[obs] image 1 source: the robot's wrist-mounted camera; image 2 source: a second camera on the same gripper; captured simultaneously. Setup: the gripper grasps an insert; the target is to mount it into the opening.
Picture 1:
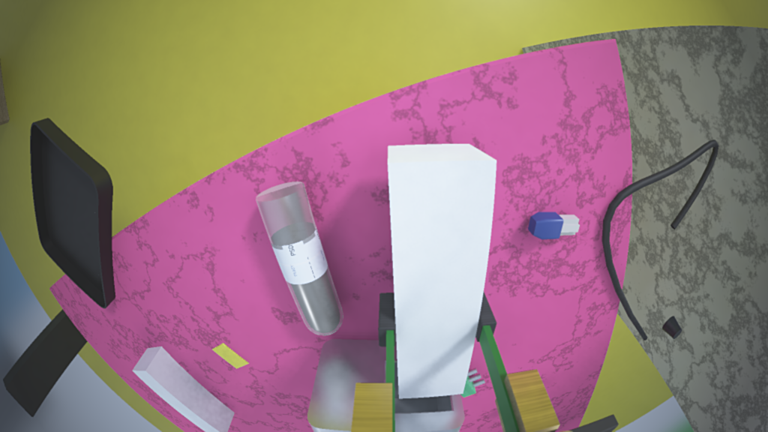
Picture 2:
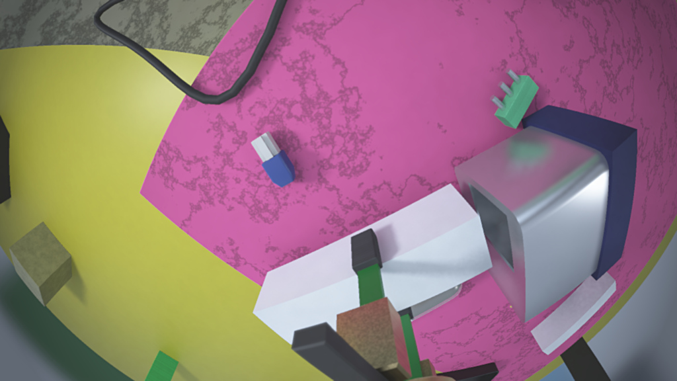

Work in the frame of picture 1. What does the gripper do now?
Tilt the insert's rear end 3 degrees to the right and 2 degrees nearer to the camera, pivoting on its tip. Shift the insert 6.2 mm to the left and 4.3 mm nearer to the camera. Then push it straight in.
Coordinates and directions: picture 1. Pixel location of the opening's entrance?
(417, 385)
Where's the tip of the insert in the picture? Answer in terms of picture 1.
(428, 372)
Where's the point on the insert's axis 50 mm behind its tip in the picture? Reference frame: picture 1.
(431, 319)
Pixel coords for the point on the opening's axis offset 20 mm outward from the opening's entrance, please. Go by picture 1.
(419, 369)
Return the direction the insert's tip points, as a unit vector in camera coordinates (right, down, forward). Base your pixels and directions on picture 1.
[0.06, 0.92, 0.38]
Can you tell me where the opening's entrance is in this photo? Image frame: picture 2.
(492, 226)
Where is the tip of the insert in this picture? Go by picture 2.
(472, 224)
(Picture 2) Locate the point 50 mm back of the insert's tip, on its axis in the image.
(398, 261)
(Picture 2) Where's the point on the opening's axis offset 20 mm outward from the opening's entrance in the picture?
(464, 241)
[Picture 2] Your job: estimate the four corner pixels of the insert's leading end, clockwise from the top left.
(450, 183), (478, 215), (492, 266), (467, 230)
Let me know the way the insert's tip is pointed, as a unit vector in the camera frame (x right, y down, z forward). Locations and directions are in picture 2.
[0.86, -0.46, -0.23]
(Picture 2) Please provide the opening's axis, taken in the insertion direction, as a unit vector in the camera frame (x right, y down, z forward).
[0.88, -0.45, -0.18]
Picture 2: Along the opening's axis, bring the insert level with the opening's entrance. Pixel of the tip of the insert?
(487, 215)
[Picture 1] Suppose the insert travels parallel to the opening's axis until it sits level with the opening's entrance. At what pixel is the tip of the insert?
(427, 381)
